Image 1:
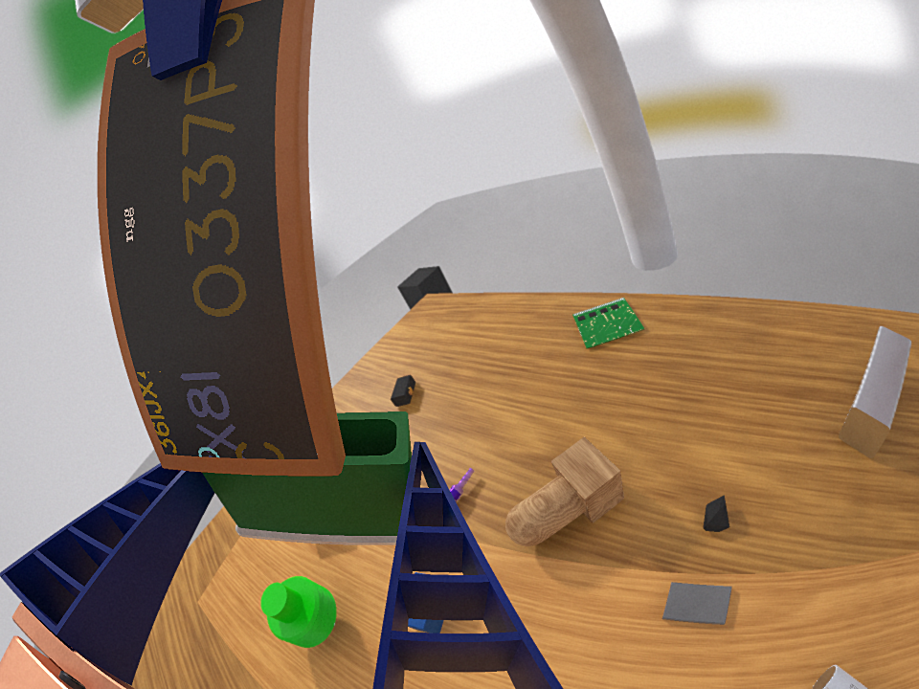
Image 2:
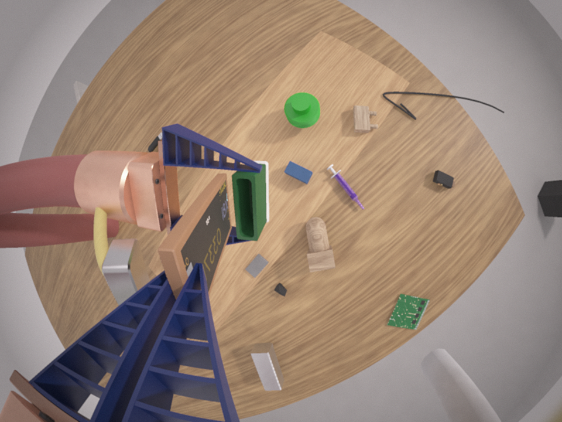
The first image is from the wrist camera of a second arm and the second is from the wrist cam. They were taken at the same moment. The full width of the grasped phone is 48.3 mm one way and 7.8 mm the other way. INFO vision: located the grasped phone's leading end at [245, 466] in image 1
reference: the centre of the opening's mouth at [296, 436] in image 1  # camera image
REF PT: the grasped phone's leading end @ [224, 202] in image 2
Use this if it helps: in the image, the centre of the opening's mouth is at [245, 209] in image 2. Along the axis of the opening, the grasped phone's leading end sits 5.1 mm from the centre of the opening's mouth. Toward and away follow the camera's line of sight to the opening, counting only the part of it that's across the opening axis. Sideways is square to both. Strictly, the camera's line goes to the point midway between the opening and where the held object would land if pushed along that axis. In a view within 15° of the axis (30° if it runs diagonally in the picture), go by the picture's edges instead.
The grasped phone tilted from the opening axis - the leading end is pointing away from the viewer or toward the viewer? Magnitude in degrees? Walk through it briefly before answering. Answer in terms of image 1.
If it were straight, the grasped phone would be seen about 48° from end-on
It's seen about 58° from end-on
Its tail end leans 58 - 48 = 10° away from the viewer, so its leading end points toward the viewer
Final answer: toward, 10°

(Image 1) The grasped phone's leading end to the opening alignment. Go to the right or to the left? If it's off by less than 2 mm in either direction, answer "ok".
right

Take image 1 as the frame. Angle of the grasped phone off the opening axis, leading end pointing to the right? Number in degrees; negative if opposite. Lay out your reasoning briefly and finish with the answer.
Leading end at [245, 466]
50 mm back along its center line: [192, 240]
If it were straight, that would be at [169, 250]
The difference has a component of 21.3 px to the right
At about 5.26 px/mm, that's 21.3 / 5.26 = 4.0 mm
Its tail end leans asin(4.0 / 50) = 5° that way, so its leading end points to the left
Final answer: -5

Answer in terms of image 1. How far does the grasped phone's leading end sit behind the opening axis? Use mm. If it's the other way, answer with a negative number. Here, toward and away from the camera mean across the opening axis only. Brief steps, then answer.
Image 1: leading end at [245, 466], opening at [296, 436]
Image 2: leading end at [224, 202], opening at [245, 209]
Let g be the gap along the axis, d the offset away from image 1's camera, and s the offset to the right in image 1
s ≈ -14.9 mm
In image 1 it looks -2.8 mm out along the axis: 0.75 g + 0.65 d + 0.07 s = -2.8
In image 2 it looks 4.6 mm out along the axis: 0.55 g - 0.77 d + 0.33 s = 4.6
Solving: g = 5.2 mm, d = -8.7 mm
Final answer: -8.7

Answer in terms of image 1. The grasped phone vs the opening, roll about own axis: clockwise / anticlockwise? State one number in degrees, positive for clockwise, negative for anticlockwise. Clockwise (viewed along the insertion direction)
0

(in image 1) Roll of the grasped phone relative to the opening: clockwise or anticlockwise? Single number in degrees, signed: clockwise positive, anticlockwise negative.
0

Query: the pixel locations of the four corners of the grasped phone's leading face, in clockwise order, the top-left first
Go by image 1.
[176, 454], [343, 457], [338, 475], [165, 468]

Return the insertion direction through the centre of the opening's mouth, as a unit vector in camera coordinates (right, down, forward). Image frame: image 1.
[-0.02, 0.86, 0.50]

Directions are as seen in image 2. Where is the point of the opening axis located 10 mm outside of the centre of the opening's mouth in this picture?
[241, 215]

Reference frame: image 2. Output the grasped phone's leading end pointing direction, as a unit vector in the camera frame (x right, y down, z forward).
[-0.02, -0.43, 0.90]

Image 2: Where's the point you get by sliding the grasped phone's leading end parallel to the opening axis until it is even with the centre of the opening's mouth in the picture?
[227, 199]

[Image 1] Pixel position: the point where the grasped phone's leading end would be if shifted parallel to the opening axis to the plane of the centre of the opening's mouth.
[253, 480]
